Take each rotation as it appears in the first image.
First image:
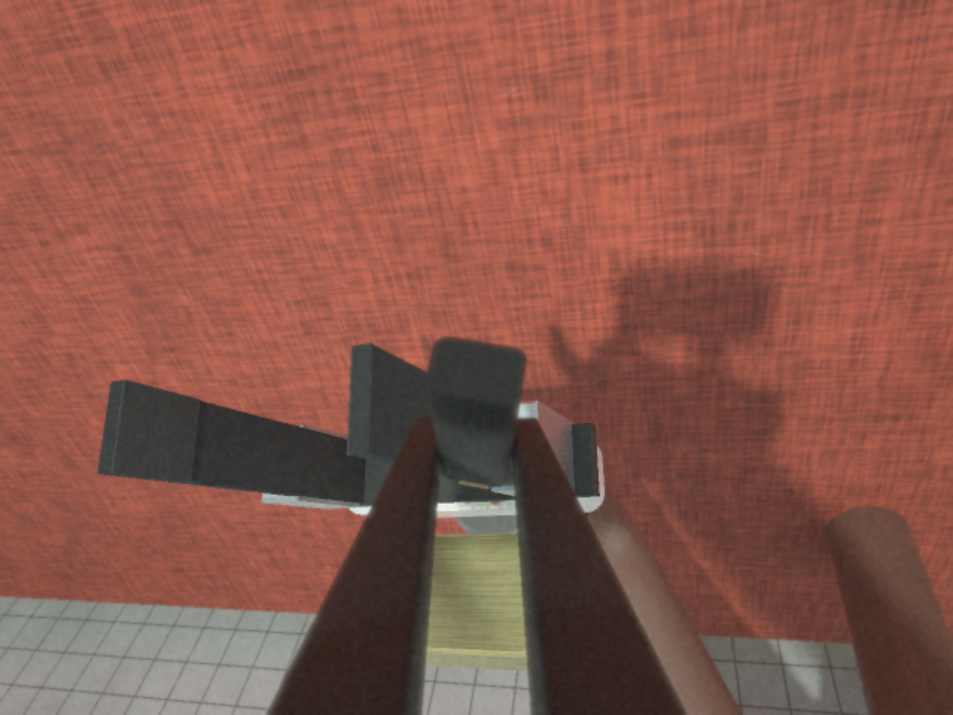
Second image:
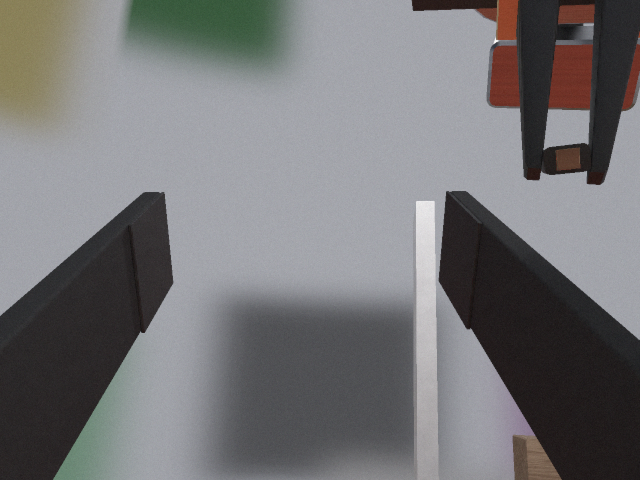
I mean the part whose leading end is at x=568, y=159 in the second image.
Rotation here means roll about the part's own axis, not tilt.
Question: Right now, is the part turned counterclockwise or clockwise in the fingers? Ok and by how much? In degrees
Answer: Clockwise, 10.5°

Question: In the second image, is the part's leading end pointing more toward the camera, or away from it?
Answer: Toward

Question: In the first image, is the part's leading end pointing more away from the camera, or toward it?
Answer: Away

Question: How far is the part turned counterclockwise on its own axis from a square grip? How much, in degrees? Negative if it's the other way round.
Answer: -10.5
